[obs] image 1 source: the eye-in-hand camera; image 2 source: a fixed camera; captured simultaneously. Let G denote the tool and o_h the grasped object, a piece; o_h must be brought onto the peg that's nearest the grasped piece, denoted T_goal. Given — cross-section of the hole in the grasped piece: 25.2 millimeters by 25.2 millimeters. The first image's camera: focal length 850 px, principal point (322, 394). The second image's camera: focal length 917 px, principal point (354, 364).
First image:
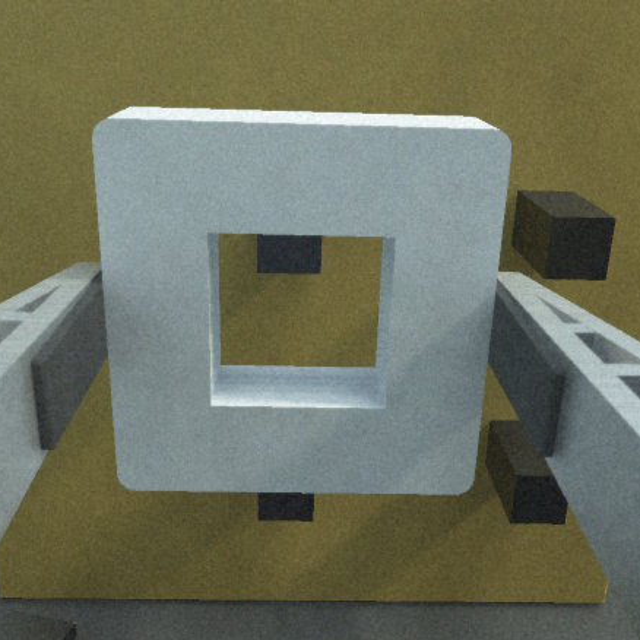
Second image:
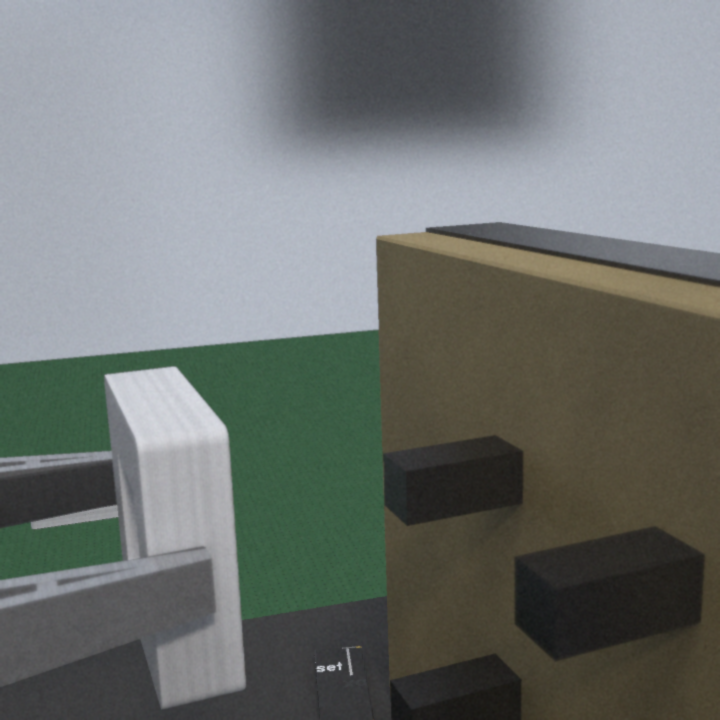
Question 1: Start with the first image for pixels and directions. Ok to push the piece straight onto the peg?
Yes. It's lined up and straight, so slide it straight on.
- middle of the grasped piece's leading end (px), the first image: (299, 291)
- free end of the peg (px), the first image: (289, 242)
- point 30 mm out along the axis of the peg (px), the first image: (288, 283)
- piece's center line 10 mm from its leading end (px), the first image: (300, 311)
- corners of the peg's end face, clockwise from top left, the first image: (257, 209), (322, 210), (320, 274), (257, 272)
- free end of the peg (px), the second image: (394, 489)
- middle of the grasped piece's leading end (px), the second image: (207, 514)
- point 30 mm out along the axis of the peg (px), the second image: (269, 511)
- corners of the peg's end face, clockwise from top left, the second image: (383, 453), (405, 471), (407, 526), (384, 505)
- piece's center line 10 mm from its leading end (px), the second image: (160, 522)
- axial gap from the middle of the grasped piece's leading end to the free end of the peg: 44 mm
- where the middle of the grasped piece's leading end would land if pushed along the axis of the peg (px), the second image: (397, 480)
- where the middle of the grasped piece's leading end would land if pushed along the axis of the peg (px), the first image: (299, 229)

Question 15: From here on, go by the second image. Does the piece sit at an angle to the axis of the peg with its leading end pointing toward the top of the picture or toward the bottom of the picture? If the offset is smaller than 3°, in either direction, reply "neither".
neither
